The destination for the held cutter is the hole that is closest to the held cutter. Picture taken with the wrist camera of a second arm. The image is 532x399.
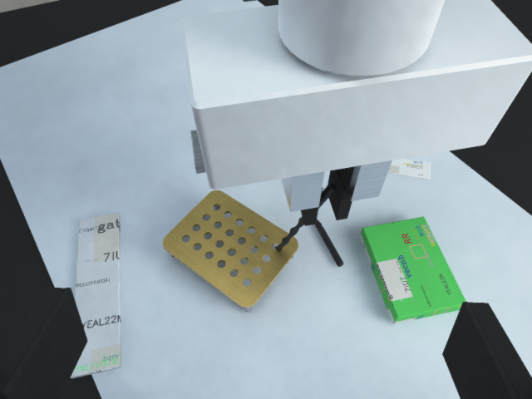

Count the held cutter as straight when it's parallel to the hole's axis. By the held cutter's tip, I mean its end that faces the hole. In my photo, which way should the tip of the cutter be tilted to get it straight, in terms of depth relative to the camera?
Away from the camera
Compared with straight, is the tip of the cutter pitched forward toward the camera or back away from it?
The tip is pitched forward toward the camera.
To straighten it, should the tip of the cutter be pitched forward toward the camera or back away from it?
The tip should be pitched back away from the camera.
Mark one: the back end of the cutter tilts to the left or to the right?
right
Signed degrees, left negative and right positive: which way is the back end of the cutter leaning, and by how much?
+24°
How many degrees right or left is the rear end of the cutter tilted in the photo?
24° right.
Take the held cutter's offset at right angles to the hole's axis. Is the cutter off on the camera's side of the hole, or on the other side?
the camera's side
